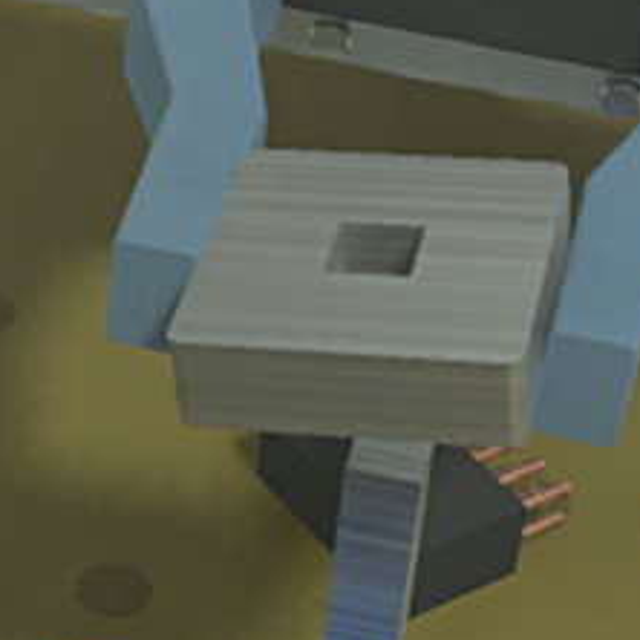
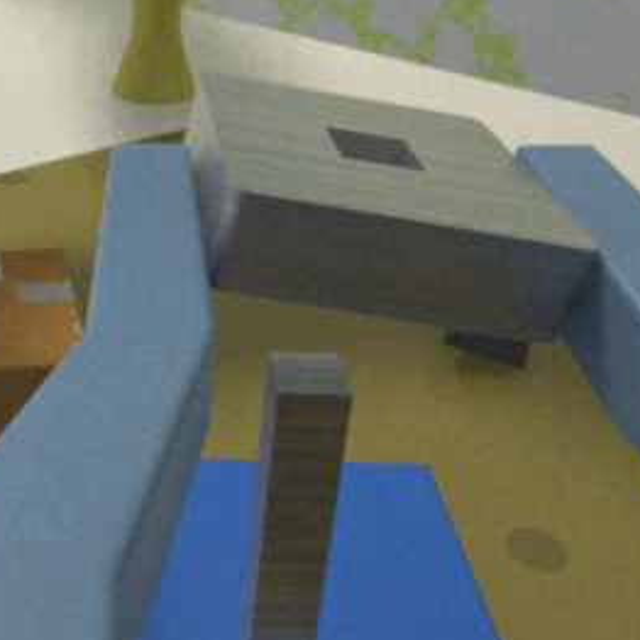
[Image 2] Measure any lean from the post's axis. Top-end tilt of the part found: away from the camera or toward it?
The top end is tilted 2.9° away from the camera.
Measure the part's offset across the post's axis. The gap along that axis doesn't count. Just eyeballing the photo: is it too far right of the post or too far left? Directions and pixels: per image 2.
It's too far right.
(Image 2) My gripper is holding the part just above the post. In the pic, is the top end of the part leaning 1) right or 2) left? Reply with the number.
1
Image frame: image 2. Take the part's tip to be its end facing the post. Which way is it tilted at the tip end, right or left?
left
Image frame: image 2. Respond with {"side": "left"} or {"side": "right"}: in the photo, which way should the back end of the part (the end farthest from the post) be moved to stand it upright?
{"side": "left"}
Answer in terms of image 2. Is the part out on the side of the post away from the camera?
Yes
